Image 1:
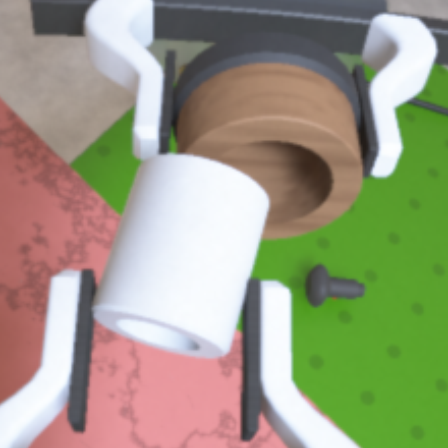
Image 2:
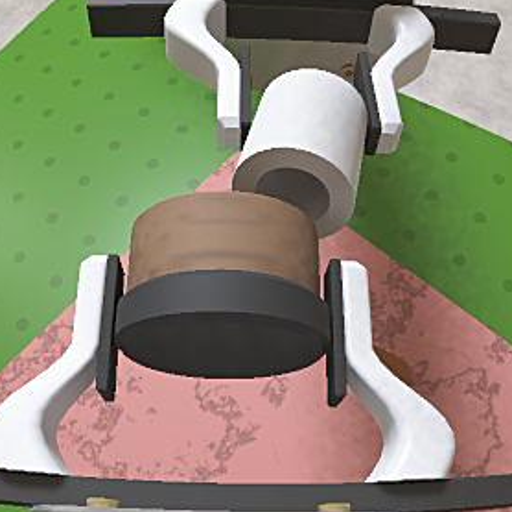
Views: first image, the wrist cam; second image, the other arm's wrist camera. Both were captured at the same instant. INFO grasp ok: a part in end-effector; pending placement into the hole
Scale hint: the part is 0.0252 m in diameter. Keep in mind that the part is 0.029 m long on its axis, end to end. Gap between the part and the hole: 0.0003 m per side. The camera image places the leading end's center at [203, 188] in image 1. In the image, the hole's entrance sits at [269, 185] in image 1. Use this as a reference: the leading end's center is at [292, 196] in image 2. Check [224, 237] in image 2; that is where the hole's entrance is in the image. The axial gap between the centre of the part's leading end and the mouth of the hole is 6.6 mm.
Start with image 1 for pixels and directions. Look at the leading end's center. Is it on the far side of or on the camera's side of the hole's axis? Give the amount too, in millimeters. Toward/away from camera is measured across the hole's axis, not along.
6.9 mm to the camera's side
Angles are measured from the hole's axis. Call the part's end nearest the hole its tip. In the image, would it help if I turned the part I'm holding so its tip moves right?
No
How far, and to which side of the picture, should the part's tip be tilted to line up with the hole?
15° to the left
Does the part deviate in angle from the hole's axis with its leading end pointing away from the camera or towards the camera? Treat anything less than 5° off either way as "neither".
Towards
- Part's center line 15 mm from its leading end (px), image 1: [180, 262]
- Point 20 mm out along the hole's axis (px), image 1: [272, 268]
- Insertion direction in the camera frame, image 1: [0.02, -0.83, 0.56]
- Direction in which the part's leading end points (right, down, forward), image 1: [0.27, -0.91, 0.31]
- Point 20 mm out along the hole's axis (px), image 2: [226, 154]
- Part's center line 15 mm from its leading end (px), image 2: [304, 150]
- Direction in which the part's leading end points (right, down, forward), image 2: [-0.25, 0.72, -0.65]
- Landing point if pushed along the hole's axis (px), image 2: [293, 226]
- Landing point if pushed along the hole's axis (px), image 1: [203, 162]
